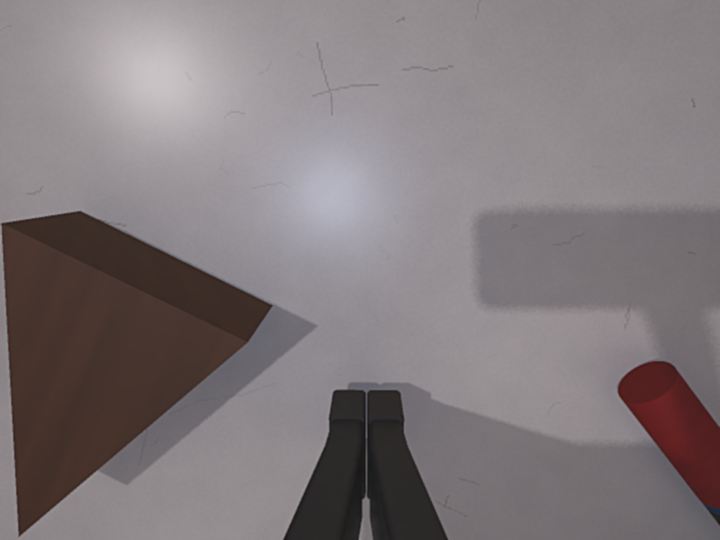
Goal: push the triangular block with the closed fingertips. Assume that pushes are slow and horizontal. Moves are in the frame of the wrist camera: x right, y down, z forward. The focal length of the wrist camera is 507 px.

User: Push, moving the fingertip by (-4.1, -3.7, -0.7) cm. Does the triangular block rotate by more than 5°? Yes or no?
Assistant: Yes
